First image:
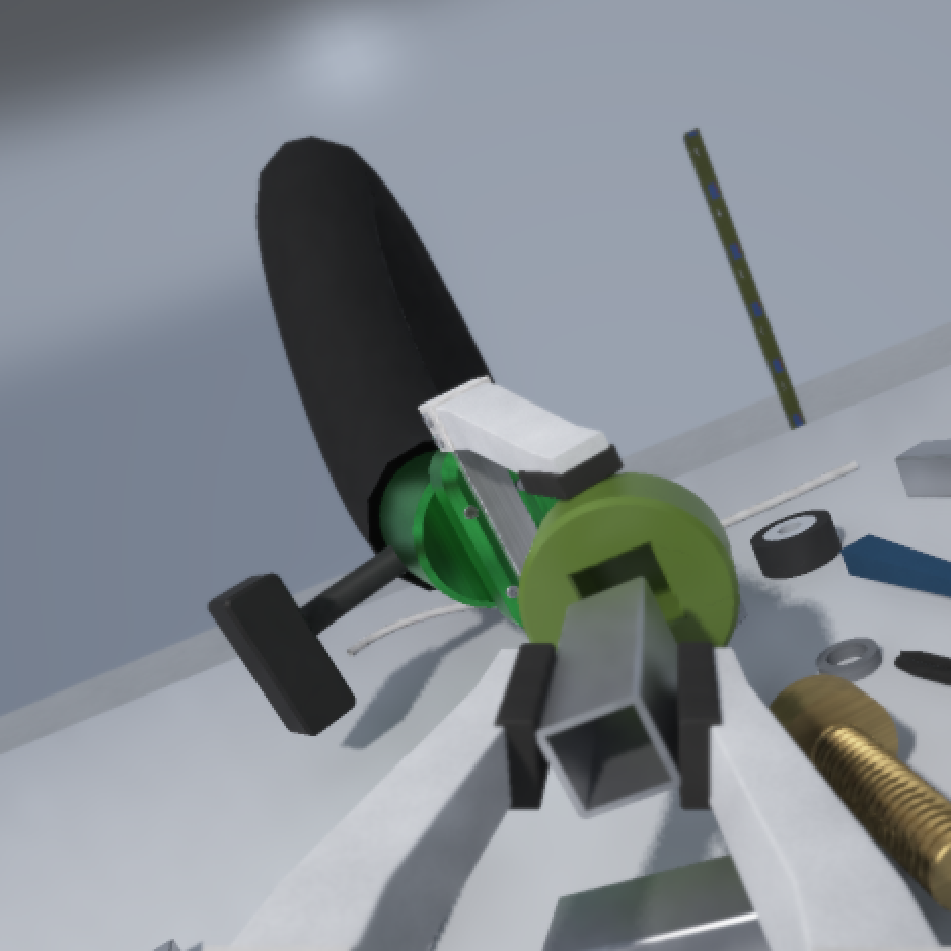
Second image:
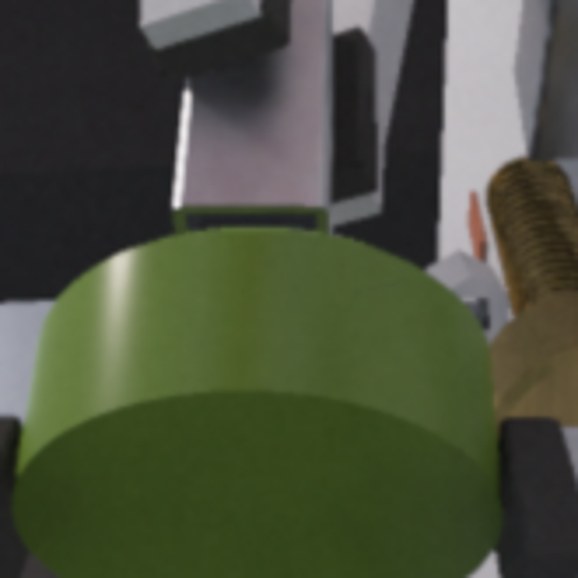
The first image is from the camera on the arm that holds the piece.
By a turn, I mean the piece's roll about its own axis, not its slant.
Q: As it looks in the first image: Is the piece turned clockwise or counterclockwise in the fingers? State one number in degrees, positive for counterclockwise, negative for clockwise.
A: +22.7
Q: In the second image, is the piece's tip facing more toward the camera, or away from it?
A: Toward
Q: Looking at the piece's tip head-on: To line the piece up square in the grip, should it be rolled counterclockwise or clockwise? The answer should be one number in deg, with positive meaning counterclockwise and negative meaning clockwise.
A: +22.7
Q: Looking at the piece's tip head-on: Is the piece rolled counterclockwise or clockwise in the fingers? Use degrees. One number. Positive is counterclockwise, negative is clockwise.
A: -22.7
